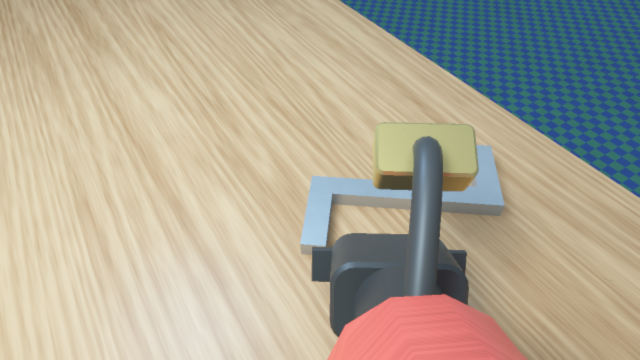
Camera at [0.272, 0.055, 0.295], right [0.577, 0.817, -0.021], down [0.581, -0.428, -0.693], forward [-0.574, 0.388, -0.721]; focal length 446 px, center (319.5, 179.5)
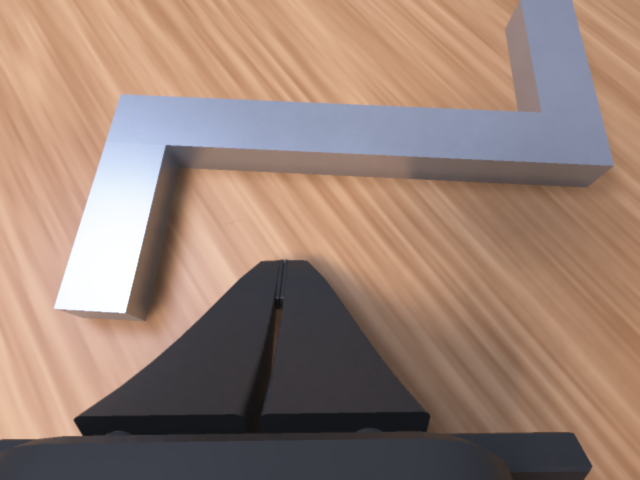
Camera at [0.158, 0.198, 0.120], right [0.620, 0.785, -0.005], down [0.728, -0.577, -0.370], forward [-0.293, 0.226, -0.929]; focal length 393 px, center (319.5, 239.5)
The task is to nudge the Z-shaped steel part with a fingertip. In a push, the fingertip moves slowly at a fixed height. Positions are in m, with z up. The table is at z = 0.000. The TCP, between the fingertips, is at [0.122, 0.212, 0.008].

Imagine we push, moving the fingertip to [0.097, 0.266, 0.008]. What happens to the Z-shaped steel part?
It slides along with almost no turn.

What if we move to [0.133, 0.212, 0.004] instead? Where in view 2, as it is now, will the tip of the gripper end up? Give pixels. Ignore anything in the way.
[308, 297]
